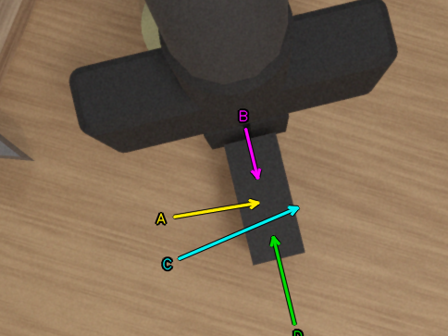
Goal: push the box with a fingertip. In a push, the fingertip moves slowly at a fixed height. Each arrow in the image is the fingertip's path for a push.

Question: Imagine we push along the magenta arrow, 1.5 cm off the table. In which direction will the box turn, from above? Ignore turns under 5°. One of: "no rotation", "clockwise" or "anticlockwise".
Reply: no rotation
